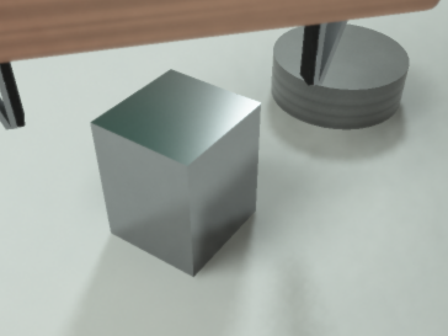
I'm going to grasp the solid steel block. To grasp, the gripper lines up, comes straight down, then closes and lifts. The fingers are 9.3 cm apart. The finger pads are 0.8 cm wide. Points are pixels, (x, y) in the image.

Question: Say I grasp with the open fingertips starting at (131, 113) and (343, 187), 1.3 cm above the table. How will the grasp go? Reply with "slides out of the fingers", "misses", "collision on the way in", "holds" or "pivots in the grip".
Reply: misses
